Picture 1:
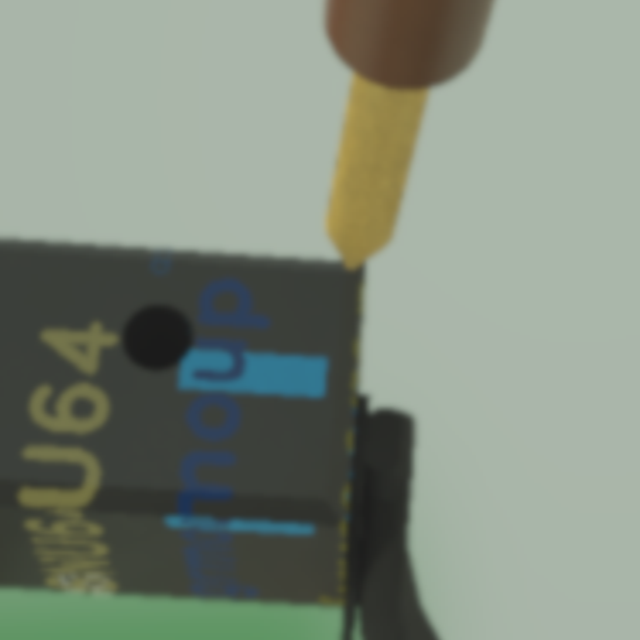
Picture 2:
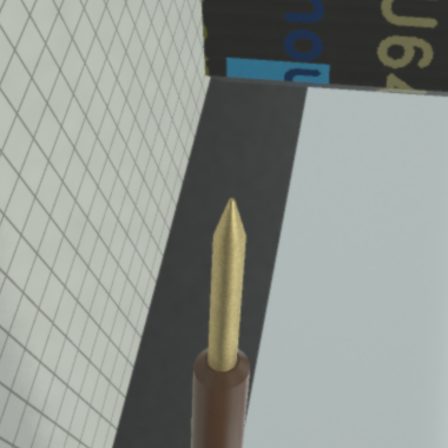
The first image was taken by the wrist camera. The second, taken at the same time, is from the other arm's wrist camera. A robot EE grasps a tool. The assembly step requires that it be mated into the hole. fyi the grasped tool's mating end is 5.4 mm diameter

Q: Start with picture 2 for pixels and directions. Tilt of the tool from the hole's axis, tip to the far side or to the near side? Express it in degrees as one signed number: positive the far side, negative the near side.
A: 0
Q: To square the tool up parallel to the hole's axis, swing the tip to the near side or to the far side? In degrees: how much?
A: 0 degrees
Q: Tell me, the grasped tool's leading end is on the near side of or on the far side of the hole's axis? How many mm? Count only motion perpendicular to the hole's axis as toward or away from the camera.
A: 2.2 mm to the near side
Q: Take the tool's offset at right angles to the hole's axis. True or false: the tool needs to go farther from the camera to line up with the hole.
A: True
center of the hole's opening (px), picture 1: (157, 337)
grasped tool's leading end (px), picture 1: (351, 264)
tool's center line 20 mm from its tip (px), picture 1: (374, 159)
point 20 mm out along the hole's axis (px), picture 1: (143, 250)
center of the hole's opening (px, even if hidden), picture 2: (350, 38)
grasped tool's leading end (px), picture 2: (231, 199)
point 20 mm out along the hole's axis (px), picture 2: (343, 149)
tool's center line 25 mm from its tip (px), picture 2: (225, 306)
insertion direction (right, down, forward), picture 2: [0.06, -0.81, -0.58]
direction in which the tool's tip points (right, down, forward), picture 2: [0.14, -0.80, -0.58]
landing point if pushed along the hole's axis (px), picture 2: (226, 42)
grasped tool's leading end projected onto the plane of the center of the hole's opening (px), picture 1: (347, 389)
